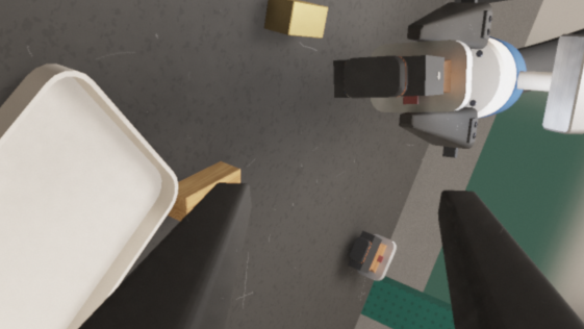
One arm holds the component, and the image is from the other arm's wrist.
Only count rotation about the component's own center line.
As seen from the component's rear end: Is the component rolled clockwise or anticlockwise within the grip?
clockwise
